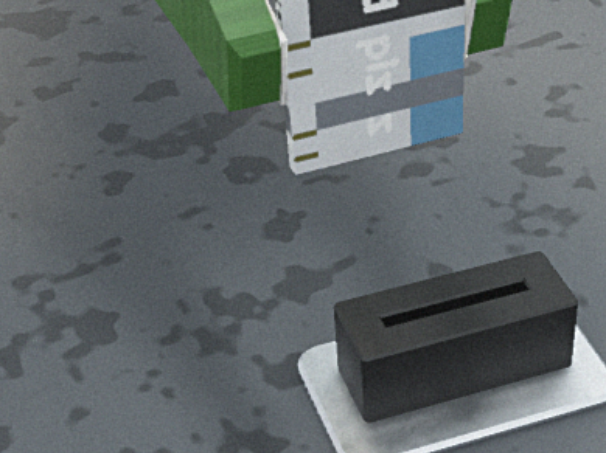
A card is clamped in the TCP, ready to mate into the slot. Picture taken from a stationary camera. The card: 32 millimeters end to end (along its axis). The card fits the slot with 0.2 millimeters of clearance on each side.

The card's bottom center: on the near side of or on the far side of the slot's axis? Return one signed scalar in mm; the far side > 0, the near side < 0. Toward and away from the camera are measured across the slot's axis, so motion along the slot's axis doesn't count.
-11.1
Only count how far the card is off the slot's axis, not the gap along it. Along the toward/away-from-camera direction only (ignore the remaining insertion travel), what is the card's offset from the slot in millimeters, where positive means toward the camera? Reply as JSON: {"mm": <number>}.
{"mm": 11.1}
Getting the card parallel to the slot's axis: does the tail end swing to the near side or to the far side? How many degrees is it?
0°
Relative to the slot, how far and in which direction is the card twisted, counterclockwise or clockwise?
It's twisted 2° counterclockwise.
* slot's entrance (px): (455, 302)
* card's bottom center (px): (377, 150)
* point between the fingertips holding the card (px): (378, 52)
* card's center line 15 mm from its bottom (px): (374, 50)
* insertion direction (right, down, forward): [0.02, 0.72, 0.69]
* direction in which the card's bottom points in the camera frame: [0.02, 0.73, 0.68]
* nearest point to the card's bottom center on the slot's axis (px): (459, 103)
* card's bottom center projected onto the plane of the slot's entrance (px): (384, 350)
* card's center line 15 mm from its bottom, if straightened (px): (374, 51)
